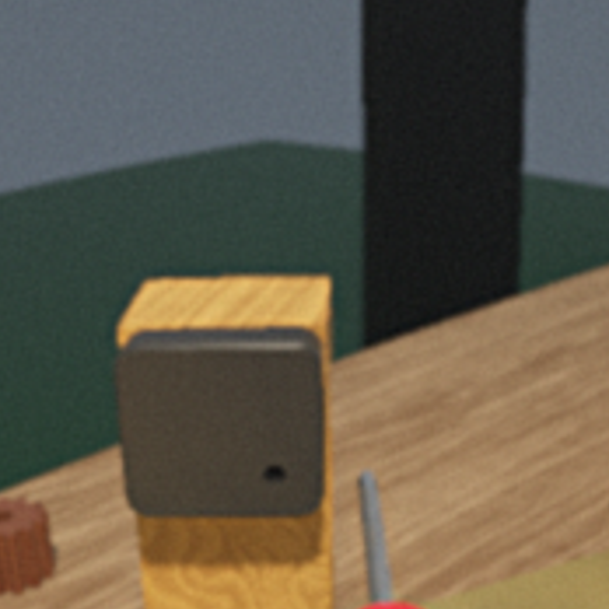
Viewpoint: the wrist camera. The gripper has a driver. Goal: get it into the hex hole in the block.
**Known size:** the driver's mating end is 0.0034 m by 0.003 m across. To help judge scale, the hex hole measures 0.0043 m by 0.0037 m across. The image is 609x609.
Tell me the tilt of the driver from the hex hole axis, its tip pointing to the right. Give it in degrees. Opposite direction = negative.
-1
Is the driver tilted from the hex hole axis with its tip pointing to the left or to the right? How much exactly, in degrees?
1 deg left
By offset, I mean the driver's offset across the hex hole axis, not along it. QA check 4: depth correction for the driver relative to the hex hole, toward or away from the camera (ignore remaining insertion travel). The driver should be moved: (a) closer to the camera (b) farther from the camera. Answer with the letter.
b
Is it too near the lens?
Yes
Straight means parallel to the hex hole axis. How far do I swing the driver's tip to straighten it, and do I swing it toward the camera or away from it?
7°, toward the camera
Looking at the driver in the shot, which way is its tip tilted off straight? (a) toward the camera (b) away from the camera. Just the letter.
b
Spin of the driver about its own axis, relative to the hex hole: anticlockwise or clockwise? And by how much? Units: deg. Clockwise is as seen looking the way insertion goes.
Hard to tell from this view: somewhere between 32 deg clockwise and 13 deg anticlockwise. I'd look again from closer, or from another side.
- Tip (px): [367, 478]
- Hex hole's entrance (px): [274, 475]
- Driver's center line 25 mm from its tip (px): [373, 527]
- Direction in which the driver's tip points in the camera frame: [0.01, -0.39, 0.92]
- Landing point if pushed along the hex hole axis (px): [367, 474]
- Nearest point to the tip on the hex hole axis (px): [273, 480]
